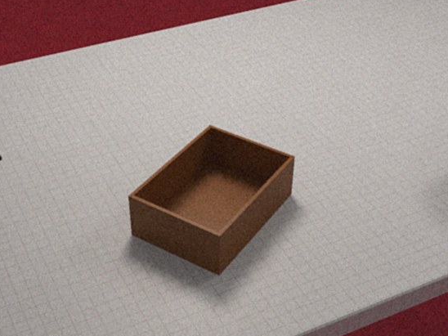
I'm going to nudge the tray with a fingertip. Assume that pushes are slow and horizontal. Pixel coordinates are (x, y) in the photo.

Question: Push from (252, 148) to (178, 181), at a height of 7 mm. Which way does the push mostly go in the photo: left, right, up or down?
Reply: left

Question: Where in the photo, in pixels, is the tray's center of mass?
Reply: (214, 200)

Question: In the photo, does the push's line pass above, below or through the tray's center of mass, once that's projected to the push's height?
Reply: Above it

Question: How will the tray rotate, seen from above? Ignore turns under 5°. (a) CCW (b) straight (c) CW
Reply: a
